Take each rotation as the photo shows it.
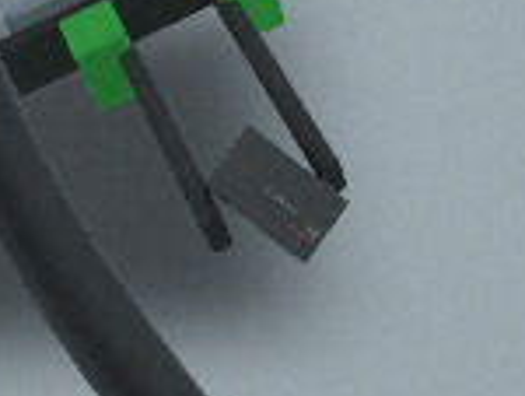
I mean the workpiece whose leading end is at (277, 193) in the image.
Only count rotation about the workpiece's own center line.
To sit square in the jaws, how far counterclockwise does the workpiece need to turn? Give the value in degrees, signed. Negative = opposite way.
-27
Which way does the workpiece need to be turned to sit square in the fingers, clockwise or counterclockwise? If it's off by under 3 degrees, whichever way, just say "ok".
Clockwise
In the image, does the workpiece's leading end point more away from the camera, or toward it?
Toward
